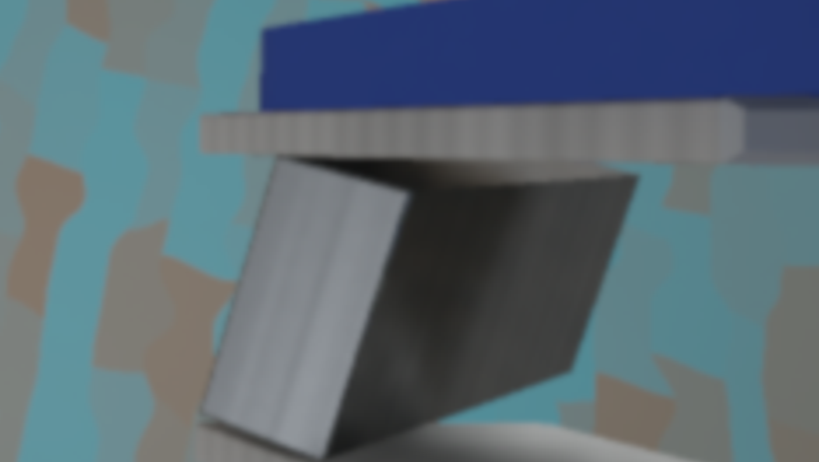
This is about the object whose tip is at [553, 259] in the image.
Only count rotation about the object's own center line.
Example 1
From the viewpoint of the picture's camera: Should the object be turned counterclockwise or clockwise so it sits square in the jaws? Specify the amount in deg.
Counterclockwise, 15°

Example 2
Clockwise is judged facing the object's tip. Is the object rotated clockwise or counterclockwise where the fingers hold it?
Counterclockwise

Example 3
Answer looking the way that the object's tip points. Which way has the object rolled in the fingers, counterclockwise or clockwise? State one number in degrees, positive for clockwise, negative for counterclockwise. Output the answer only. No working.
15

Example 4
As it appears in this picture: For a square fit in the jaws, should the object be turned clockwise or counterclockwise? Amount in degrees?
Counterclockwise, 15°
